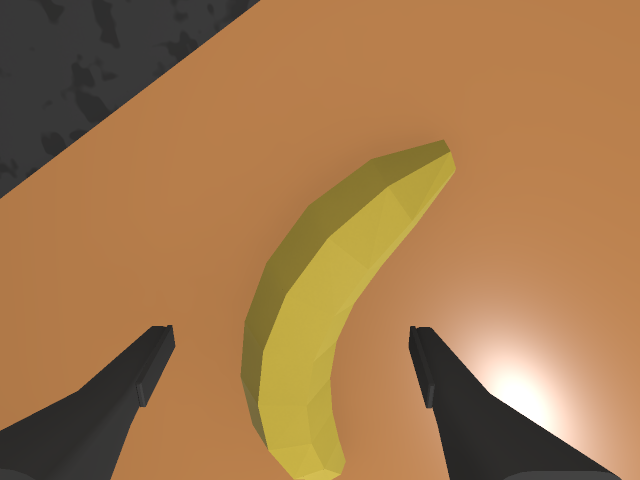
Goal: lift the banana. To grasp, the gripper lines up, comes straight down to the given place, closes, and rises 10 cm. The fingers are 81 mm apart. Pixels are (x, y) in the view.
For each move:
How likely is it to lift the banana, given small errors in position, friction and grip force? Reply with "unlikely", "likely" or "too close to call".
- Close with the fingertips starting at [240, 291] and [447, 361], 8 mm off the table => likely
